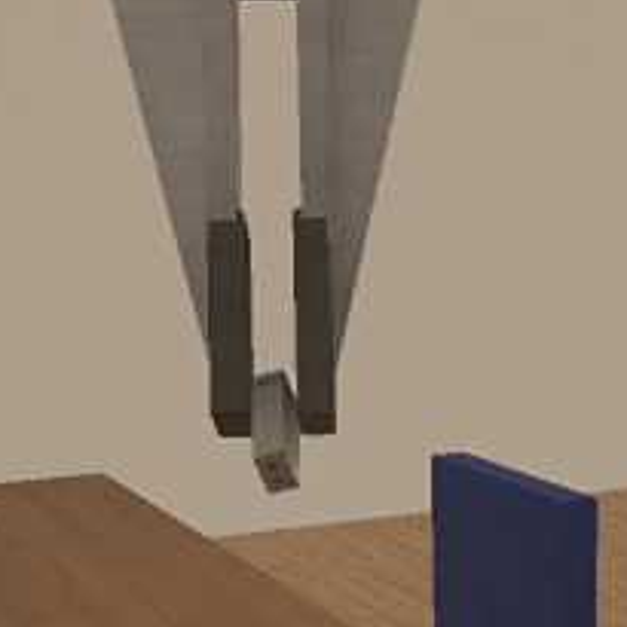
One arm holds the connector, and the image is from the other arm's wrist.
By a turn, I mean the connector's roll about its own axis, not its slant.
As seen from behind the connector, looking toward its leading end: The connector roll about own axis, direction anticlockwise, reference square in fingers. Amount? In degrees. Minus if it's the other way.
-15
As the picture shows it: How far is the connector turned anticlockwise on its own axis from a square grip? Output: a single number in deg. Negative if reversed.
15
